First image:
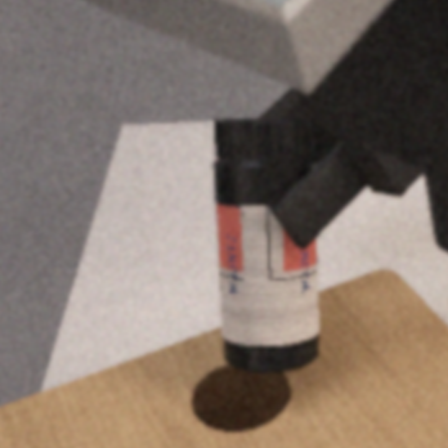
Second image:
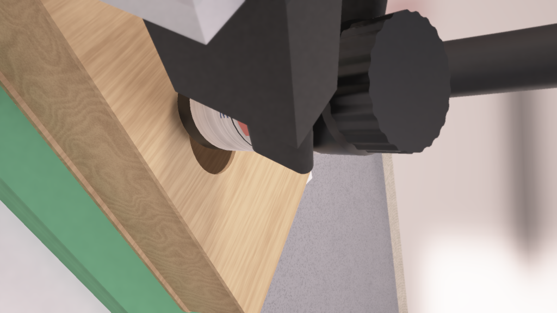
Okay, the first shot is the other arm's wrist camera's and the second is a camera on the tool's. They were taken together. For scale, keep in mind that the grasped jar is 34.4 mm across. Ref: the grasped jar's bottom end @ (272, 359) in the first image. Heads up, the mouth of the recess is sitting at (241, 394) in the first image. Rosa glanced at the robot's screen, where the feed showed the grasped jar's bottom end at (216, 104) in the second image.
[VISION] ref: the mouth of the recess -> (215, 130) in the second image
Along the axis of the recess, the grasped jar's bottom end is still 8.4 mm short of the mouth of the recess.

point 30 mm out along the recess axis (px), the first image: (229, 333)
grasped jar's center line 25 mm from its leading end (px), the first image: (269, 293)
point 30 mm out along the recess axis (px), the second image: (281, 125)
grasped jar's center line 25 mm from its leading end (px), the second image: (256, 100)
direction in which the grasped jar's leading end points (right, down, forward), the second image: [-0.64, -0.03, 0.77]
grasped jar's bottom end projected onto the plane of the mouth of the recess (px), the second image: (198, 106)
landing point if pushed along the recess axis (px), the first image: (274, 376)
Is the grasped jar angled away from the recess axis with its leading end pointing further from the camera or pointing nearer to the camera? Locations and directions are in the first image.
nearer
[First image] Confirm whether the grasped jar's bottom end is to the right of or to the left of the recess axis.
right
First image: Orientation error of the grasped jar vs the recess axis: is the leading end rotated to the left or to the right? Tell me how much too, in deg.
7° left
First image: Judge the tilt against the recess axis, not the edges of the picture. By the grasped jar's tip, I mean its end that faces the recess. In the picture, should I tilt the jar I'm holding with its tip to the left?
No
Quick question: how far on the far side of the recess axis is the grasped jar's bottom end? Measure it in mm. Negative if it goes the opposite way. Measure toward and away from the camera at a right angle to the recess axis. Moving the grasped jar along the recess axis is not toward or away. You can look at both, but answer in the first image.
6
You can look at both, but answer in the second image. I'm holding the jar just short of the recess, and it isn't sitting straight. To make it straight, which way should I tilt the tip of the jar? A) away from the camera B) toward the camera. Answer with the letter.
B
